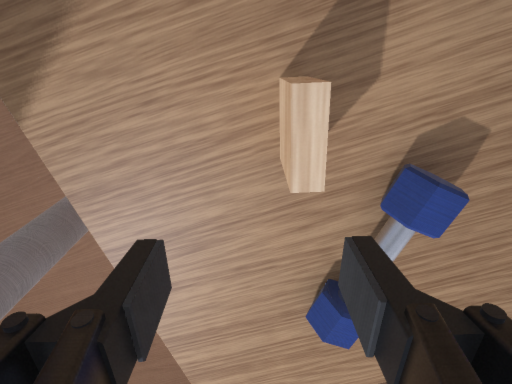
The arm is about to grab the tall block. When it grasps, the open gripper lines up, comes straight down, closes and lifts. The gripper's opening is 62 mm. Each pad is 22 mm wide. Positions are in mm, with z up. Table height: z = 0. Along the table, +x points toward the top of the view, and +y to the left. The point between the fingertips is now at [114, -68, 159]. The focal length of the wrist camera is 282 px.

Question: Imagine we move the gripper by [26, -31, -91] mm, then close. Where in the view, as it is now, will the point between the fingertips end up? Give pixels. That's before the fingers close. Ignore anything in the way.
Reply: [303, 133]

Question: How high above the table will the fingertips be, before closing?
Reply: 68 mm

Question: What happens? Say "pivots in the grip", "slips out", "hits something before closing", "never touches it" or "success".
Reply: success
